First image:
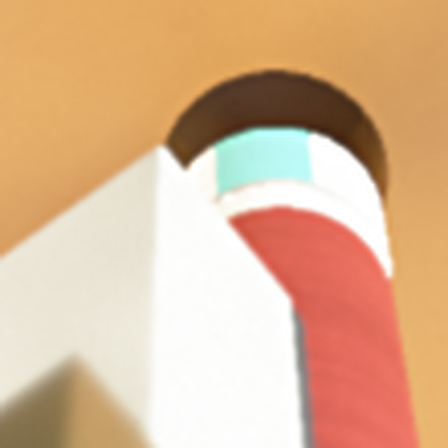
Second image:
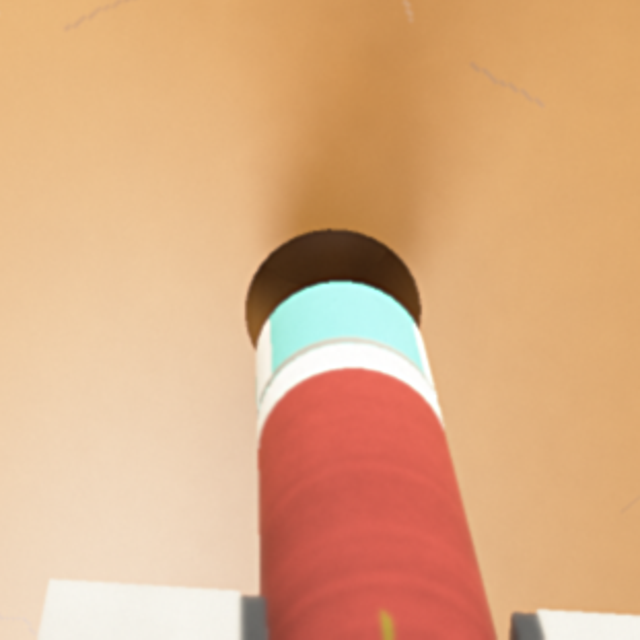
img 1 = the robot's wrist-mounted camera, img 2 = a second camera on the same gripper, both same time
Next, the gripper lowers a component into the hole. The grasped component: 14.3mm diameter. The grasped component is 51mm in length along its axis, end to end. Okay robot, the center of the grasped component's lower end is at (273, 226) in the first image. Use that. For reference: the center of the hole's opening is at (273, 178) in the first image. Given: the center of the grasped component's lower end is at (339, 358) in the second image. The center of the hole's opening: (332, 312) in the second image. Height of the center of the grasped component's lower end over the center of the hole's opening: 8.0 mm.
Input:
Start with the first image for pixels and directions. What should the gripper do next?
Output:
It's lined up and straight, so guide it straight in.
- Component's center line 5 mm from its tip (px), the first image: (276, 257)
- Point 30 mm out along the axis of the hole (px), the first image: (287, 373)
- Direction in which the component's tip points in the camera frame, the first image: [0.02, -0.43, 0.90]
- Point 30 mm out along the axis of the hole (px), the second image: (363, 540)
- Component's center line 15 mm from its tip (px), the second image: (354, 472)
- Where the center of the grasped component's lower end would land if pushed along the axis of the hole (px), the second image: (333, 309)
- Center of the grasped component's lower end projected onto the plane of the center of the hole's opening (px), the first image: (270, 180)
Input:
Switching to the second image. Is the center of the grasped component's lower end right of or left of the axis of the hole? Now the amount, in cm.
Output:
0.0 cm
